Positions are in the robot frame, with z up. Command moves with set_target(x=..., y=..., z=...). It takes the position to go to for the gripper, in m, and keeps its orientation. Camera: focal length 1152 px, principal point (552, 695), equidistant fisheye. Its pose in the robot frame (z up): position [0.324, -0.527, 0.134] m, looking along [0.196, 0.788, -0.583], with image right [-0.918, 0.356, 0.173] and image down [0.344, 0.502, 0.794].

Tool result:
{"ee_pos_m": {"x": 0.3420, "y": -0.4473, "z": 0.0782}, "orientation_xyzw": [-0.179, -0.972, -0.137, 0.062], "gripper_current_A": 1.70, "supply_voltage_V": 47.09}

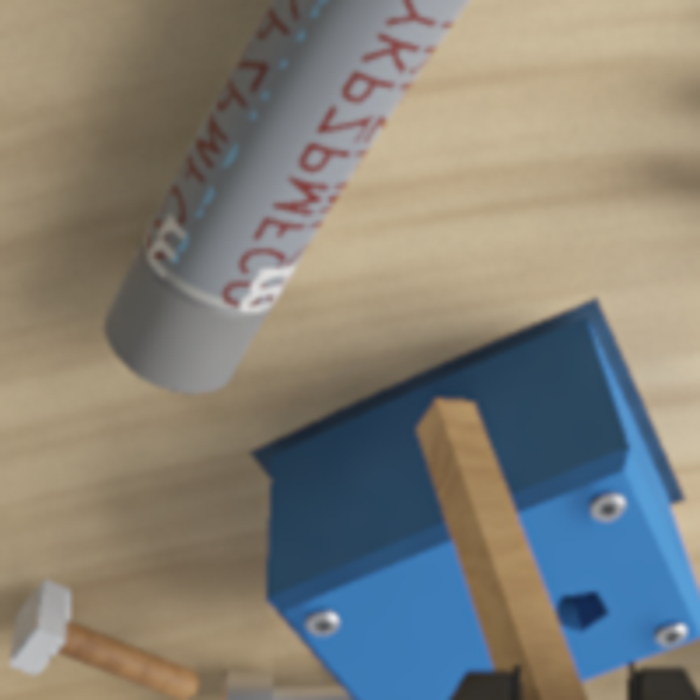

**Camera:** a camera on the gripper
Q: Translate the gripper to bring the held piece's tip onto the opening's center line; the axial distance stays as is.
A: set_target(x=0.3405, y=-0.4084, z=0.0810)
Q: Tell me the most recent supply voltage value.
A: 47.09 V
